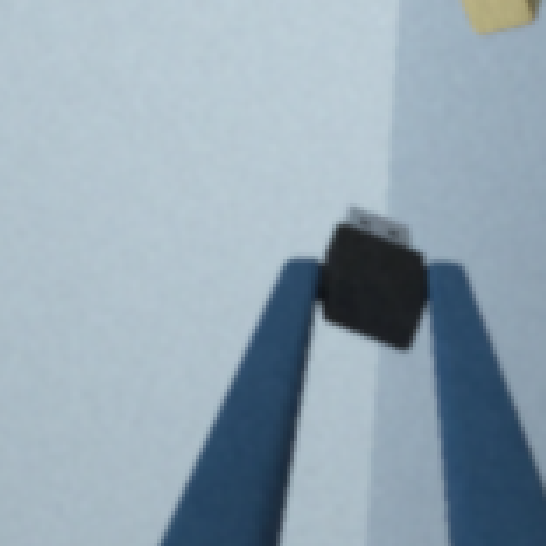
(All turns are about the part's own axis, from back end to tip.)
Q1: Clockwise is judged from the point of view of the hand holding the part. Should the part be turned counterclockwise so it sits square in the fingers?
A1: Yes
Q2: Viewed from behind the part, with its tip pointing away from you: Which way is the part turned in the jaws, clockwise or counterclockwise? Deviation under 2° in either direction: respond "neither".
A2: Clockwise
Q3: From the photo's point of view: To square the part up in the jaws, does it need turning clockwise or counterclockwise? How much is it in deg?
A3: Counterclockwise, 19°
